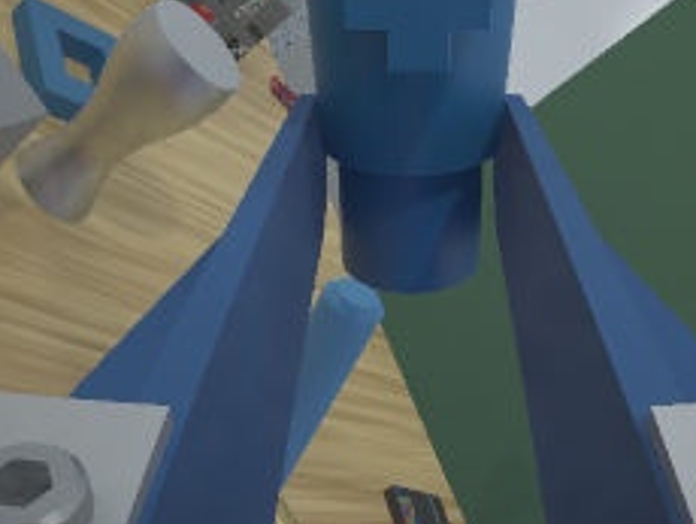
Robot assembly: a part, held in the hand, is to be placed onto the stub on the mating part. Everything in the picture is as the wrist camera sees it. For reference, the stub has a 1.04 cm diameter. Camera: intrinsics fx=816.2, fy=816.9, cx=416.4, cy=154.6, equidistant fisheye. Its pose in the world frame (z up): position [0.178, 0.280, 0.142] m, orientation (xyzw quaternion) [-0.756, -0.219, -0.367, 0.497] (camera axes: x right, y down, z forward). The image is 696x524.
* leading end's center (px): (410,259)
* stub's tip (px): (358,292)
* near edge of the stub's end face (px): (351,303)
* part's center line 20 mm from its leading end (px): (410,118)
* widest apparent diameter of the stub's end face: 45 px
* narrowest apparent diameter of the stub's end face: 23 px
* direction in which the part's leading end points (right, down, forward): [0.00, 0.93, 0.37]
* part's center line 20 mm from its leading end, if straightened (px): (480,135)
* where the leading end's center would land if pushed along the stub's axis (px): (363,341)
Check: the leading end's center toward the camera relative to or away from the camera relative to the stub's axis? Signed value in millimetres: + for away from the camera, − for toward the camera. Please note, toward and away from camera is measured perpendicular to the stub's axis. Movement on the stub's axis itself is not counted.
-11.1
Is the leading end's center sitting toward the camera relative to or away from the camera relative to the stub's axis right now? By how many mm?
11.1 mm toward
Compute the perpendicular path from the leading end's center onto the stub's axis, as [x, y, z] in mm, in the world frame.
[-1.1, 11.9, -0.5]
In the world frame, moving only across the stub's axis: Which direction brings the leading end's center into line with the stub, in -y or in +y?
+y
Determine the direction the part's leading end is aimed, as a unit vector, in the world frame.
[0.77, -0.04, -0.64]
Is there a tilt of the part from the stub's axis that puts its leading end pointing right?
yes
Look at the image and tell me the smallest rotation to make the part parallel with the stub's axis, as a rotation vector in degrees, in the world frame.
[2, 26, 1]
